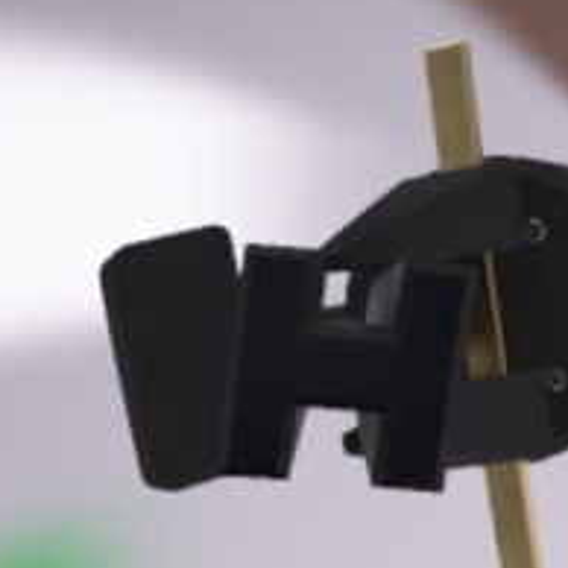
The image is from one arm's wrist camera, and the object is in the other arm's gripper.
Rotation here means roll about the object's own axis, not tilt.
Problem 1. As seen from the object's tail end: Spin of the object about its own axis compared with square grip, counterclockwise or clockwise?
counterclockwise
